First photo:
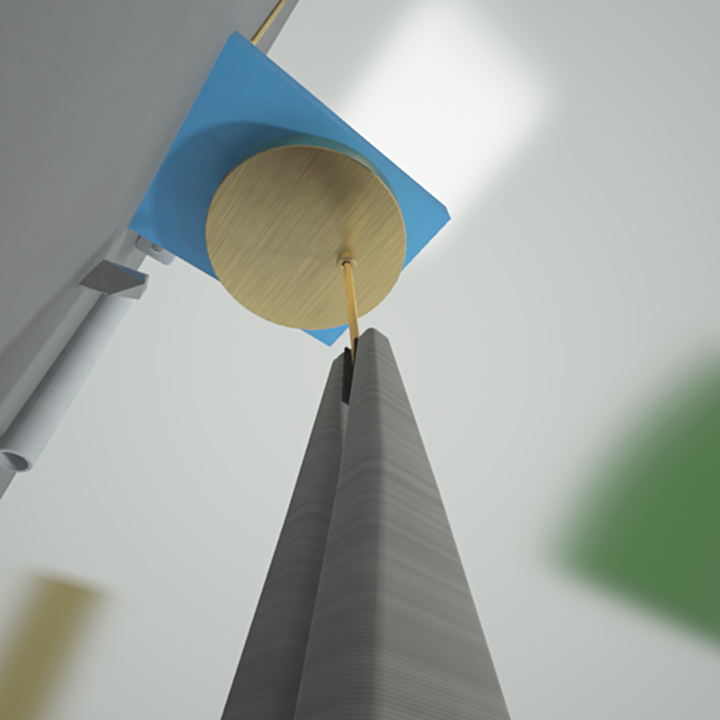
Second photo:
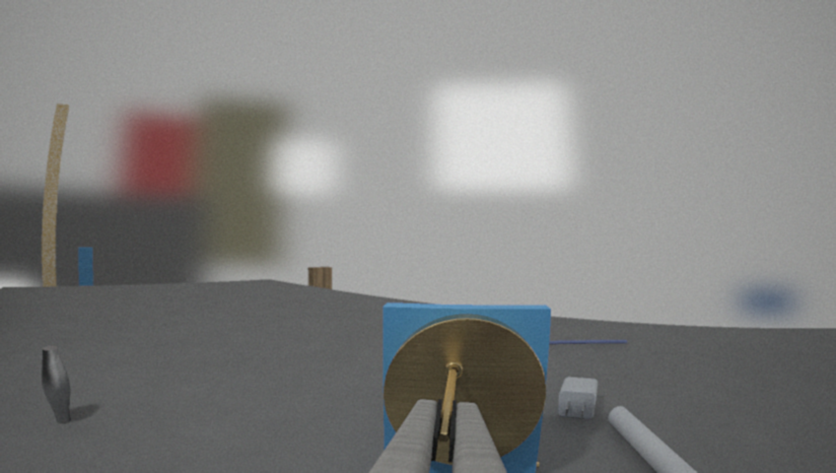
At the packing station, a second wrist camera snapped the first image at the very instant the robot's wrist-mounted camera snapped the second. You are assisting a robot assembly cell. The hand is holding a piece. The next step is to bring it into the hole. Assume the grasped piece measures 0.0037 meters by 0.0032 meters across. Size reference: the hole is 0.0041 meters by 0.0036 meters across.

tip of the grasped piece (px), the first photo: (347,266)
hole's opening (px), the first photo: (346,265)
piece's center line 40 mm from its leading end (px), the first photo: (353,322)
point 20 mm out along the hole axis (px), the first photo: (346,290)
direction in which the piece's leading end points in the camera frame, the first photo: [-0.08, -0.64, 0.76]
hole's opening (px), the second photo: (454,370)
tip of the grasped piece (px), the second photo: (452,372)
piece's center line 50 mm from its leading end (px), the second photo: (447,410)
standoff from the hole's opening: 1.6 mm
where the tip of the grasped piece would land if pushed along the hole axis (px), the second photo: (452,371)
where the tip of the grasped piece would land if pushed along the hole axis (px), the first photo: (346,264)

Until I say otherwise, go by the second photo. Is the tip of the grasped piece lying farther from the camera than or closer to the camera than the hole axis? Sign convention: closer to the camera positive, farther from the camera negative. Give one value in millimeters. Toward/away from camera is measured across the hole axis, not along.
-0.2

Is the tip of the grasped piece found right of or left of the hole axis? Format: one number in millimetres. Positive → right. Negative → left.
-0.6

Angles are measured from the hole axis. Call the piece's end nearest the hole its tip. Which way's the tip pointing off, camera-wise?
Away from the camera.

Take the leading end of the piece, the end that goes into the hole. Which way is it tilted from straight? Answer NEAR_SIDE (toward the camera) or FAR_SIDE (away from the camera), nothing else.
FAR_SIDE

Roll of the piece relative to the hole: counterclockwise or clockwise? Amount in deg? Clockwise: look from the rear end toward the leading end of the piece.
Can't tell exactly from this view: somewhere between 11 degrees clockwise and 18 degrees counterclockwise. I'd look again from closer, or from another side.
